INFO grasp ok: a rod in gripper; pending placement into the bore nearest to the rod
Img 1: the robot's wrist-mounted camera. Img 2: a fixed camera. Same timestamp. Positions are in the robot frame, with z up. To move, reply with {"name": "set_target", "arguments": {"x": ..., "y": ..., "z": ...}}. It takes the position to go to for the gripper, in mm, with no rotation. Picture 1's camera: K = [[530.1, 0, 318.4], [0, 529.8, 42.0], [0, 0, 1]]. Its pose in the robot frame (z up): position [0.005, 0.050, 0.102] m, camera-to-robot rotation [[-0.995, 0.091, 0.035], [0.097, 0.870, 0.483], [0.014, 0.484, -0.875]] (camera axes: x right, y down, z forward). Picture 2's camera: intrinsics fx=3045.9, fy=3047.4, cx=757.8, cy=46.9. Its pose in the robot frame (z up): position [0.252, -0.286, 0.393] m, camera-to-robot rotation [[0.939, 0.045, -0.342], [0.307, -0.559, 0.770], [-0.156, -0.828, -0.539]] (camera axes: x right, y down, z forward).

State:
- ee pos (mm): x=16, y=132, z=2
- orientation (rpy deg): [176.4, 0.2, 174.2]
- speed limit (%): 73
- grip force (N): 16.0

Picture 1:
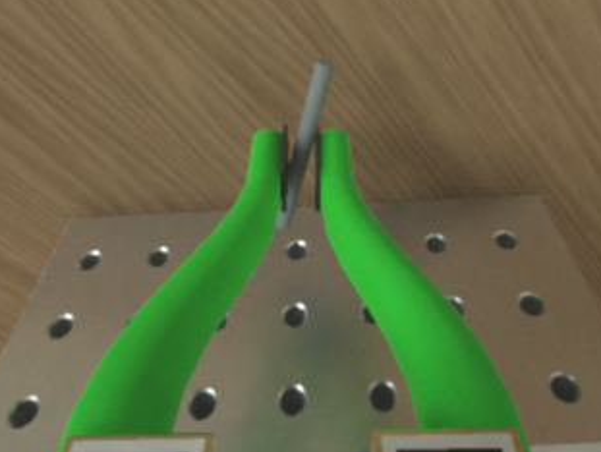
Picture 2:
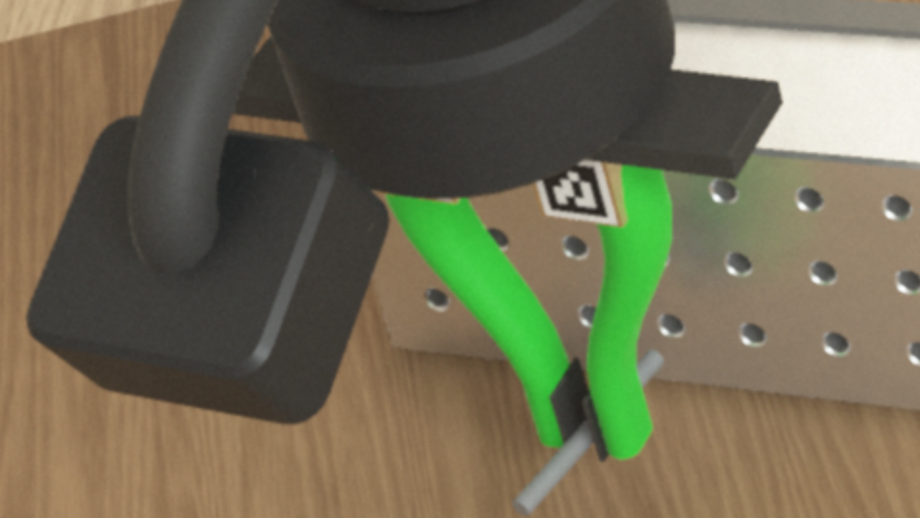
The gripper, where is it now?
x=16, y=132, z=2
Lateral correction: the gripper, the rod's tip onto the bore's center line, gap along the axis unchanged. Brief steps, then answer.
Now at x=16, y=132, z=2
Move by x=-2, y=0, z=-3
x: 16 - 2 = 14
y: 132 + 0 = 132
z: 2 - 3 = -1
Final answer: {"name": "set_target", "arguments": {"x": 14, "y": 132, "z": -1}}
